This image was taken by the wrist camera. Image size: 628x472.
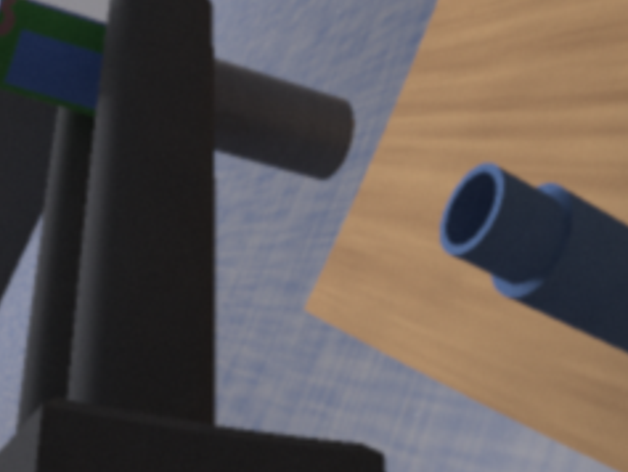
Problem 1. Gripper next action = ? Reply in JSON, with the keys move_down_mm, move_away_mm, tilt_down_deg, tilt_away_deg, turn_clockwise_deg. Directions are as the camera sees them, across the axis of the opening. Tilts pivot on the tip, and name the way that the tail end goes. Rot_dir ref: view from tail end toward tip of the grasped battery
{"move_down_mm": -0.3, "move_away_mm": 9.7, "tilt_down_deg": -10, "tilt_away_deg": 8, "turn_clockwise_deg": 0}
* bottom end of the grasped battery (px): (333,140)
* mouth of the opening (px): (470,208)
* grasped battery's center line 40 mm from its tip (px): (19,45)
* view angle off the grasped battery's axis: 62°
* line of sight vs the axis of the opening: 60°
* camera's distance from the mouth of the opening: 12.6 cm
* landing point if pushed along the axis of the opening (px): (500,226)
